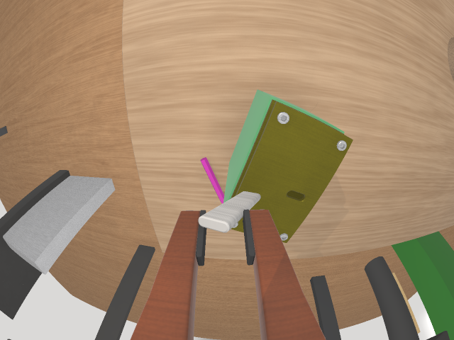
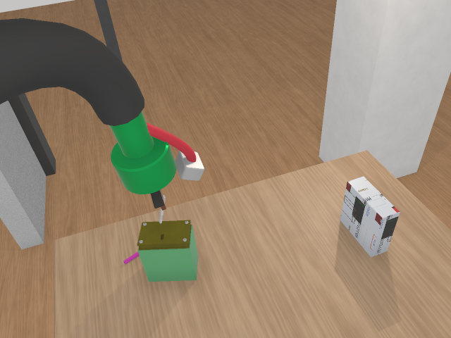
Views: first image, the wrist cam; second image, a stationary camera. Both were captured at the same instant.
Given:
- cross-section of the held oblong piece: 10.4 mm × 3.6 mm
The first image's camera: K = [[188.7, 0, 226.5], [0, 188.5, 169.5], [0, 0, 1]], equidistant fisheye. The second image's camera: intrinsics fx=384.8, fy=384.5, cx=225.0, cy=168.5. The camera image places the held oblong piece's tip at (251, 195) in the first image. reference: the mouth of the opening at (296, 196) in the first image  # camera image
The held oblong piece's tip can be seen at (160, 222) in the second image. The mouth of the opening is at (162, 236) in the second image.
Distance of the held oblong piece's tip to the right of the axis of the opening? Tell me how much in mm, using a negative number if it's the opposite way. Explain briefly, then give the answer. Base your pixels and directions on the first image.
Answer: Tip at (251, 195), opening at (296, 196)
Gap along the axis ≈ 4.5 mm
Pushed straight in, it lands at (250, 190)
Its miss has a component of 42.9 px left
Scale that way ≈ 1.85 px/mm
Offset = 42.9 / 1.85 = 23.2 mm
So: -23.2
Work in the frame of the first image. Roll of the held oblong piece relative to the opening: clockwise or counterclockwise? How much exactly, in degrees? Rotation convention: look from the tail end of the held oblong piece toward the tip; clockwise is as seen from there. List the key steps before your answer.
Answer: Across its tip, its midline runs from (242, 194) to (259, 197)
Matched to the opening, that would run from (243, 191) to (259, 199)
So it's rolled about 18° counterclockwise
So: Counterclockwise, 18°
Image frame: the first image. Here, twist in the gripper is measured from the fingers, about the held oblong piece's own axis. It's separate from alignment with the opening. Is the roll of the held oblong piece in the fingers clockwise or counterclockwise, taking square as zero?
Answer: Clockwise
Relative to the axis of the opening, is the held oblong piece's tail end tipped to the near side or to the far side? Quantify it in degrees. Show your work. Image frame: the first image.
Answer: Tip at (251, 195)
30 mm back along its center line: (229, 211)
If it were straight, that would be at (253, 239)
The difference has a component of 26.1 px to the near side
At about 1.99 px/mm, that's 26.1 / 1.99 = 13.1 mm
Its tail end leans asin(13.1 / 30) = 26° that way, so its tip points to the far side
So: Near side, 26°
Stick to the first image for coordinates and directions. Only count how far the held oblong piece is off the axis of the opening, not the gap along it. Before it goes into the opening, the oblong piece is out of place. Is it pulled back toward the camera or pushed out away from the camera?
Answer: Pulled back
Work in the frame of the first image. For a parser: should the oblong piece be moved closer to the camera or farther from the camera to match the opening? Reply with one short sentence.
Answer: It should be moved farther from the camera.
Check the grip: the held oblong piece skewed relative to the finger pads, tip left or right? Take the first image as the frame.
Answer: Right
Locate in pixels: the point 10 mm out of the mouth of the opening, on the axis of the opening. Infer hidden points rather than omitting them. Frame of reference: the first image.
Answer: (300, 207)
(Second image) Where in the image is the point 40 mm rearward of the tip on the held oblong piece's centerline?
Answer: (163, 198)
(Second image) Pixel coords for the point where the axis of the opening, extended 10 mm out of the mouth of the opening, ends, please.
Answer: (160, 232)
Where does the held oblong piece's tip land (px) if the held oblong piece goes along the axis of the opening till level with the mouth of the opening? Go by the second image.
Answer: (160, 224)
